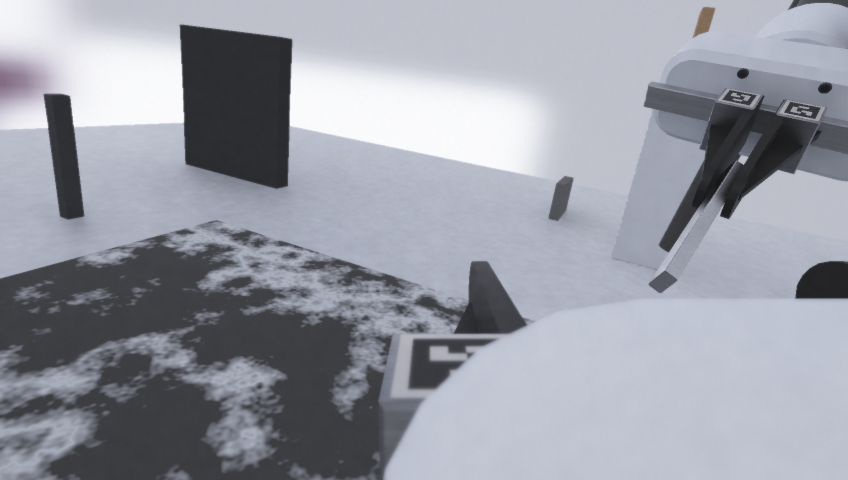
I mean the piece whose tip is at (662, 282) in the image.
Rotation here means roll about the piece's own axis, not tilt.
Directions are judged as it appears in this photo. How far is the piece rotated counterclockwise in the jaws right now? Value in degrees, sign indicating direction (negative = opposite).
-21
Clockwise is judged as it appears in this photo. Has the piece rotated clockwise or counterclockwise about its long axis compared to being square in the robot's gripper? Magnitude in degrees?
21° clockwise
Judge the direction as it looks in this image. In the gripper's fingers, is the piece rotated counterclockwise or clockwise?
Clockwise
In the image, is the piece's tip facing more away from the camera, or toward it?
Toward
